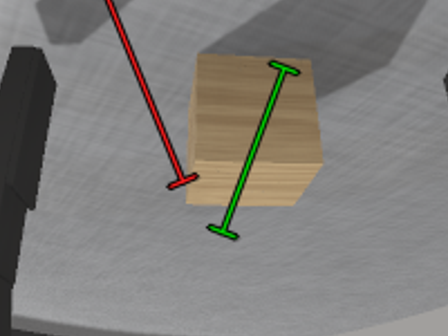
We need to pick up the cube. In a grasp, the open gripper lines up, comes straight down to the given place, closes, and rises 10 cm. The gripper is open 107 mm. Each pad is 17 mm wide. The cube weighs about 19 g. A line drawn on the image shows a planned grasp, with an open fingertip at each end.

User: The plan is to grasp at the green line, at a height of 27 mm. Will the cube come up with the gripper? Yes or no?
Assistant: Yes
